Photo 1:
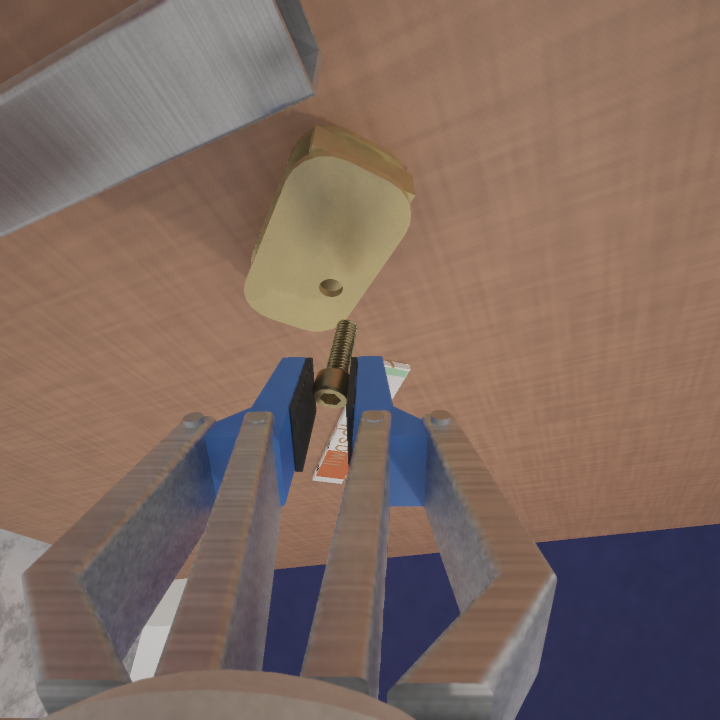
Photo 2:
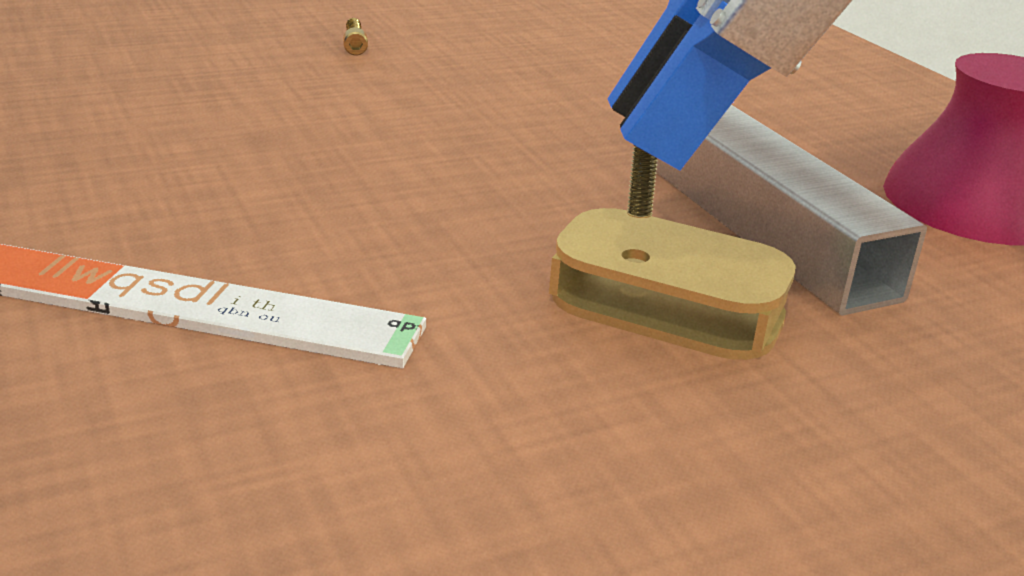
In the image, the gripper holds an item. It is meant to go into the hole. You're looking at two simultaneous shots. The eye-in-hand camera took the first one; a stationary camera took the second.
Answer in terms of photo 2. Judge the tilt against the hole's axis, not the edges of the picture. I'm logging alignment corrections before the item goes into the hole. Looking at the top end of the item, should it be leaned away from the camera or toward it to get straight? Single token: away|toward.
toward

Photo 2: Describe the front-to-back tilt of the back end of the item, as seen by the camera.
Leaning away from the camera

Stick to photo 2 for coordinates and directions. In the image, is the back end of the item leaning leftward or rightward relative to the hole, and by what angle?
Leftward, 1.9°

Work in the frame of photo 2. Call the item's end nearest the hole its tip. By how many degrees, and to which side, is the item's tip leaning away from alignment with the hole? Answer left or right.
1.9 degrees, right

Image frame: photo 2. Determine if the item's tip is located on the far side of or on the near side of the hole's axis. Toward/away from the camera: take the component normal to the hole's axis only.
near side

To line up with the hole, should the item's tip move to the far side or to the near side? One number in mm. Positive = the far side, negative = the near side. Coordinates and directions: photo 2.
+7.1

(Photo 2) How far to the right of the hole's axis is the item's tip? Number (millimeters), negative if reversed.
-0.6
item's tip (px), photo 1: (347, 326)
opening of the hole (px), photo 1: (331, 288)
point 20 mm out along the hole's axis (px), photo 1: (328, 326)
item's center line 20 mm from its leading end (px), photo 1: (337, 369)
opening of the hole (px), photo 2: (635, 255)
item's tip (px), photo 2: (639, 214)
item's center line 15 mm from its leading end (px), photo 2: (644, 167)
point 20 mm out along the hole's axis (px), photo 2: (643, 199)
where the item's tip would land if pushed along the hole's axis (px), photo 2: (632, 266)
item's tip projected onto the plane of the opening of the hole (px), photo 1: (348, 292)
